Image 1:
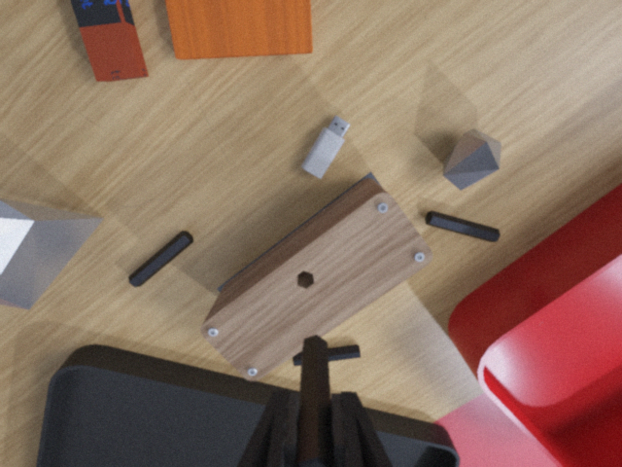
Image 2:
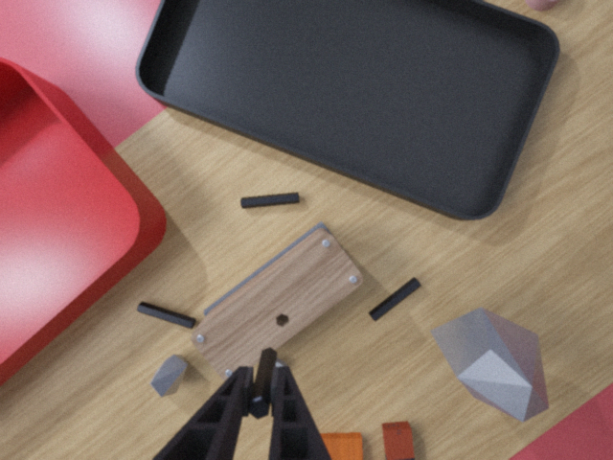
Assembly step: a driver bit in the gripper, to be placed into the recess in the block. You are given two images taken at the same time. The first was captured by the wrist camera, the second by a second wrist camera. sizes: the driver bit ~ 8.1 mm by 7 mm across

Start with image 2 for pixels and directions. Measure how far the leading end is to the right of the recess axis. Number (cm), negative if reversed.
-0.40
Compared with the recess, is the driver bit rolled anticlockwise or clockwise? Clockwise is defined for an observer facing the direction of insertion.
Clockwise
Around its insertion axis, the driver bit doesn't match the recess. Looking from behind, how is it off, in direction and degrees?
Clockwise by 17°
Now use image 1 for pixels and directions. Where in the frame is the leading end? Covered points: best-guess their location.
(314, 345)
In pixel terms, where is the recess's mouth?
(305, 279)
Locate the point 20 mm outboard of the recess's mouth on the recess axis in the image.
(303, 303)
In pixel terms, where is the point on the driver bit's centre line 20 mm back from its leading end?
(314, 396)
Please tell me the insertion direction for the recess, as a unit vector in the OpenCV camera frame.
[0.00, -0.29, 0.96]
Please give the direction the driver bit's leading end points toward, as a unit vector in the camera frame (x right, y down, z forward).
[0.00, -0.29, 0.96]
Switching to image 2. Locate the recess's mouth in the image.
(282, 320)
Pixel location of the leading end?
(269, 355)
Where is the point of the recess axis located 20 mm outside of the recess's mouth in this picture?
(280, 333)
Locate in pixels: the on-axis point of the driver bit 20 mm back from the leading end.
(264, 378)
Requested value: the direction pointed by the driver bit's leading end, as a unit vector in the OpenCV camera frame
[-0.04, -0.07, 1.00]
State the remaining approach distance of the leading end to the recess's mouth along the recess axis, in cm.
4.46 cm
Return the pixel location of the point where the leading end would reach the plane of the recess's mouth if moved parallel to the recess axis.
(275, 320)
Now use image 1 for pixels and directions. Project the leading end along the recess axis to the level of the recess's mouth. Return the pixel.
(314, 280)
